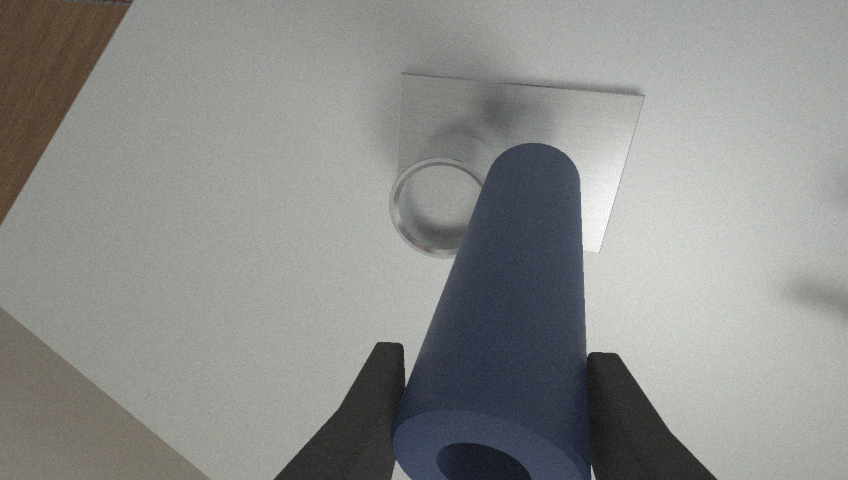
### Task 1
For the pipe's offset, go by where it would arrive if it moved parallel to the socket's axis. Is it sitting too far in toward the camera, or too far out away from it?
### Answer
Too far in toward the camera
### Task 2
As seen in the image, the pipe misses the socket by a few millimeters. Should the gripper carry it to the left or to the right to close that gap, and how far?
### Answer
To the left, 35.0 mm
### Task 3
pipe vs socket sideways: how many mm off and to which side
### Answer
35.0 mm, right
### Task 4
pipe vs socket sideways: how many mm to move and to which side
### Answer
35.0 mm, left
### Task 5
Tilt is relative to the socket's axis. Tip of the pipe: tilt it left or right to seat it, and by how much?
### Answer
Left by 4°
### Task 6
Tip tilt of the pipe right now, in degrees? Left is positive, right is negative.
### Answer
-4°
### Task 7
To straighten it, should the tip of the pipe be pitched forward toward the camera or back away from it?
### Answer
The tip should be pitched back away from the camera.
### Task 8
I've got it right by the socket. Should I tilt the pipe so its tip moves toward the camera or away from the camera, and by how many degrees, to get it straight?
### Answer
Tip away from the camera, 9°
